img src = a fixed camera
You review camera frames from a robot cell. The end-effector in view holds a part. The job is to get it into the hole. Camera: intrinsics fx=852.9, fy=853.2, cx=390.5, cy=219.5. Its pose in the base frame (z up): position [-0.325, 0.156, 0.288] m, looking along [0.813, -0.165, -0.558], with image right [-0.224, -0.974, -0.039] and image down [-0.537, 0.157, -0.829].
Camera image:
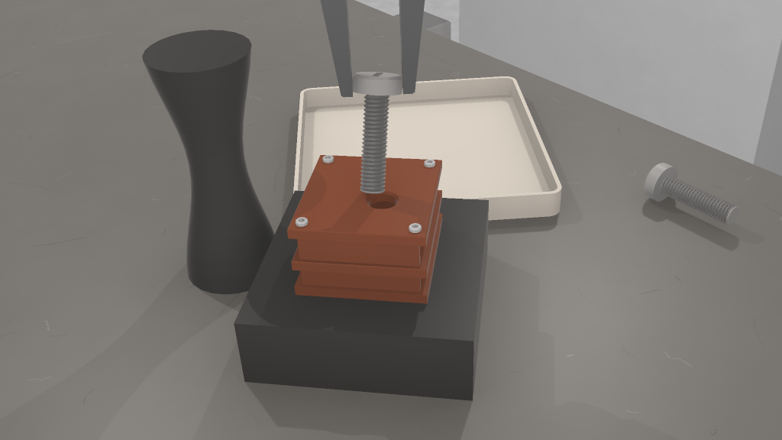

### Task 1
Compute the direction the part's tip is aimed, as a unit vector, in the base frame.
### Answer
[-0.28, 0.15, -0.95]
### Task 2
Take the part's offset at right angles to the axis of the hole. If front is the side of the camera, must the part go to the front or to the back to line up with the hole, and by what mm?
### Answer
To the front, 5.0 mm.
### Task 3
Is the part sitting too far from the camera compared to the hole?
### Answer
Yes
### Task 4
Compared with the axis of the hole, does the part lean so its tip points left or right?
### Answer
left
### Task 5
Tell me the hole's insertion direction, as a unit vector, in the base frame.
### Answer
[0.00, 0.00, -1.00]
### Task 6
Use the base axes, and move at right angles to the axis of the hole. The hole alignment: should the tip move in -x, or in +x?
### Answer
-x
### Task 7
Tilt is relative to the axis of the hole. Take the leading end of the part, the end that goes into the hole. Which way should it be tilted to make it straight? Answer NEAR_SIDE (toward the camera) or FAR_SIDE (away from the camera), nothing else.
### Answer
FAR_SIDE
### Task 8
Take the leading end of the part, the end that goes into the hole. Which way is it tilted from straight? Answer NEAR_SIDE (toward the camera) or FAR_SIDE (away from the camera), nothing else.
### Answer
NEAR_SIDE
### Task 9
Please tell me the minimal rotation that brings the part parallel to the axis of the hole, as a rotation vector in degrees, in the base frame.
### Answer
[-9, -16, 0]
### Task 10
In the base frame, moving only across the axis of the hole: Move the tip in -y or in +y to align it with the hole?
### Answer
-y
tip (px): [372, 190]
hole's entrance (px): [382, 199]
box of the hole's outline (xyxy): [368, 192, 396, 207]
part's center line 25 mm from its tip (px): [374, 138]
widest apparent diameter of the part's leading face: 24 px
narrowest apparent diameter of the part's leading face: 6 px
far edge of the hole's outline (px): [382, 192]
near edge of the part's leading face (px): [372, 193]
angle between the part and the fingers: 19°
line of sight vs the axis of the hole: 57°
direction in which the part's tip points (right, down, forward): [-0.05, 0.96, 0.28]
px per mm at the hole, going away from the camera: 1.2
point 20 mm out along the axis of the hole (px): [380, 162]
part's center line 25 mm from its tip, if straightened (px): [369, 144]
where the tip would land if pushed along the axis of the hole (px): [372, 194]
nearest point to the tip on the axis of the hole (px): [382, 195]
